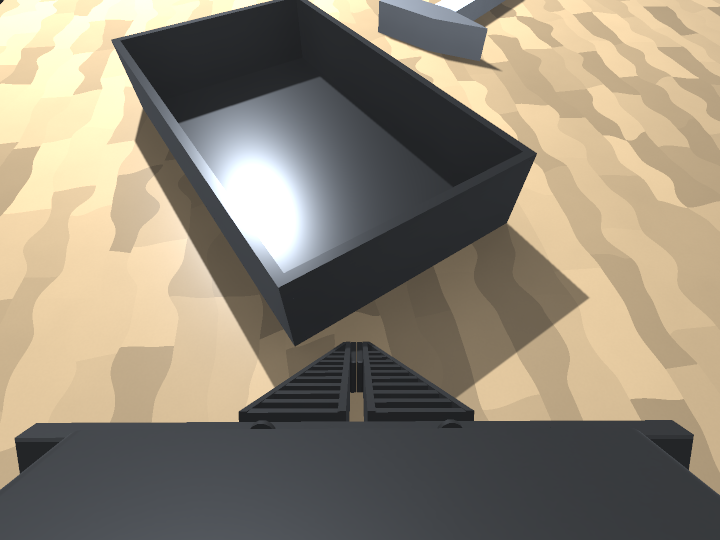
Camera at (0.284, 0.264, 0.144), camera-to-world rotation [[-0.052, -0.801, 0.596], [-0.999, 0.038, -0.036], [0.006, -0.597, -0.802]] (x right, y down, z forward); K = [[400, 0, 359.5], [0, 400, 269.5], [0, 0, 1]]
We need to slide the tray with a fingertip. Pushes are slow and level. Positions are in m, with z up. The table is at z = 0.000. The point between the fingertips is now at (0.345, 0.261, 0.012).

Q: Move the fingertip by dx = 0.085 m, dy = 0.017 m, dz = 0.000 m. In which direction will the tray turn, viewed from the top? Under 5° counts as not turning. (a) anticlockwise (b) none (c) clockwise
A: b
